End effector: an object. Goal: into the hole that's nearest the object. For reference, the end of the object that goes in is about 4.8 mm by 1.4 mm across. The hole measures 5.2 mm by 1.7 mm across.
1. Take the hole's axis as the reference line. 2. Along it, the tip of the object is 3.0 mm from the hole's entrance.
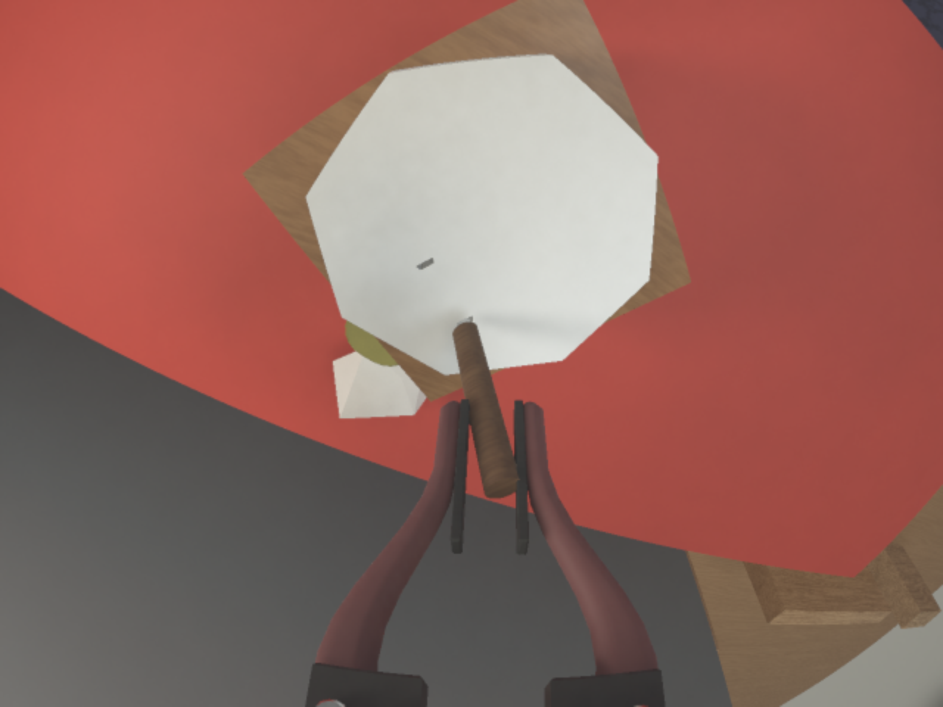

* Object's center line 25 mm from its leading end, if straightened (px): (466, 378)
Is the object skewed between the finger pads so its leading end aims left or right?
Left
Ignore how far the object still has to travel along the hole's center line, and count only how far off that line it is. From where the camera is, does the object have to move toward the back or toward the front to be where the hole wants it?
back
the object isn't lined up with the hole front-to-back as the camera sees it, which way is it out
forward, toward the camera
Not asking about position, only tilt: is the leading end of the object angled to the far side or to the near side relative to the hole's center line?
Far side
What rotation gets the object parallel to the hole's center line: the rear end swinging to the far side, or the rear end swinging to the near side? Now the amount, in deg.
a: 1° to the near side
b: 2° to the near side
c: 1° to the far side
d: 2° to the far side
d
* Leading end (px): (462, 321)
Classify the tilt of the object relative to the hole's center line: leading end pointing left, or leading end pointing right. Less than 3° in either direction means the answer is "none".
Left
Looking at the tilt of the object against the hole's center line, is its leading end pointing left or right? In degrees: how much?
5° left
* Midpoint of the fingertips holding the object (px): (491, 407)
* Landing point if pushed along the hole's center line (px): (462, 315)
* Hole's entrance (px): (466, 321)
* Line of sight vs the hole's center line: 35°
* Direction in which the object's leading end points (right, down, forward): [-0.15, -0.58, 0.80]
